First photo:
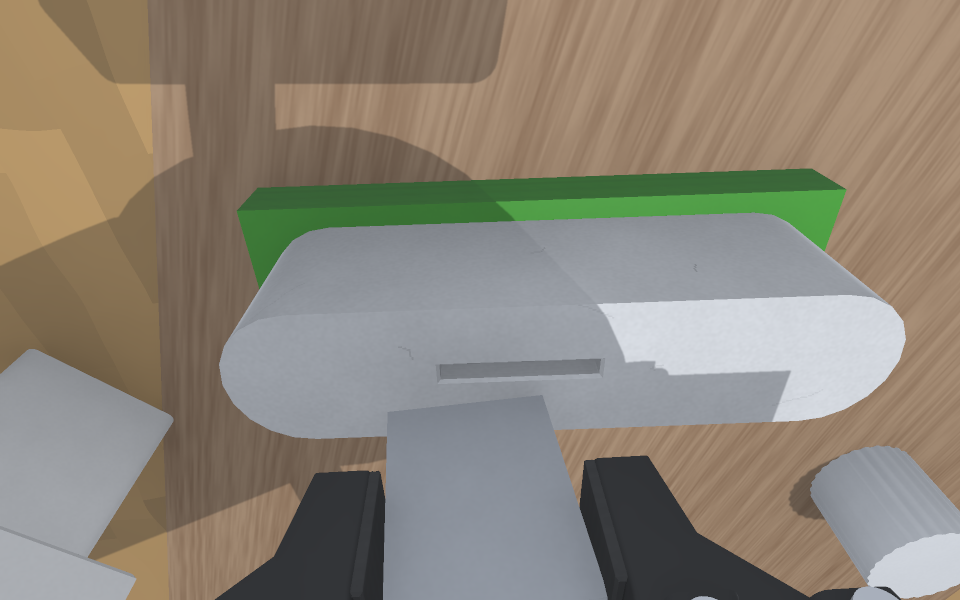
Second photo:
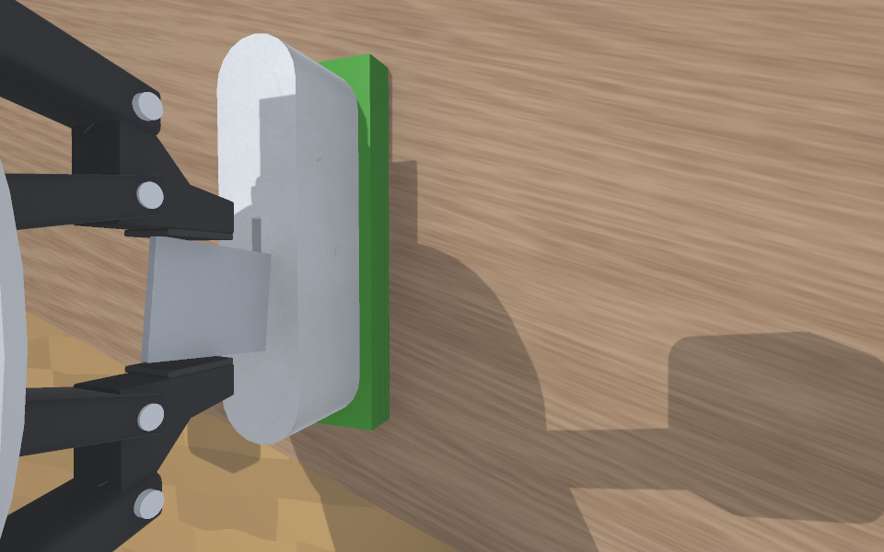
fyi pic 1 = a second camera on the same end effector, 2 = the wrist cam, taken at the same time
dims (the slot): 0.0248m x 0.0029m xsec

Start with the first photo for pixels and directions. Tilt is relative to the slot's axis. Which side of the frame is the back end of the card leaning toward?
Right
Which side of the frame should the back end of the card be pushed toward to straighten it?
Left
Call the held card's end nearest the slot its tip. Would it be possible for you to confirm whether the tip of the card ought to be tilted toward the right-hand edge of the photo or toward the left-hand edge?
It ought to be tilted toward the right-hand edge.
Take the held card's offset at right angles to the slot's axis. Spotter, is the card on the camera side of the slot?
No
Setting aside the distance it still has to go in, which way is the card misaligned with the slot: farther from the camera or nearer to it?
Farther
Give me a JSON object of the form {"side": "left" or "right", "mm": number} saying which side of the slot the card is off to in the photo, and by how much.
{"side": "left", "mm": 8.7}
